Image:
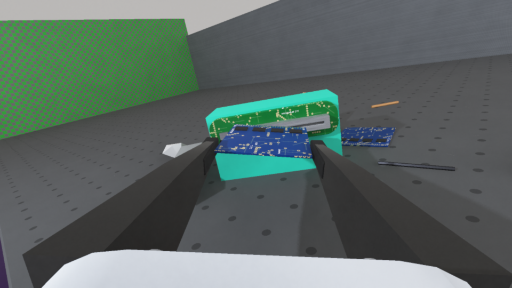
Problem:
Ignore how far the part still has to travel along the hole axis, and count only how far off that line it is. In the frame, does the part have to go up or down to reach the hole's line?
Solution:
It has to go down in the frame.

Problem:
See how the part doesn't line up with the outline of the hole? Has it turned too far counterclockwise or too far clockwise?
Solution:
clockwise

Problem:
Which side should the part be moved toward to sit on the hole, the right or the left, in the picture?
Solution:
right

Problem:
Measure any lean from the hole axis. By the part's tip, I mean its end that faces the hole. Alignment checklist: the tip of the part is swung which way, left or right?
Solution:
right
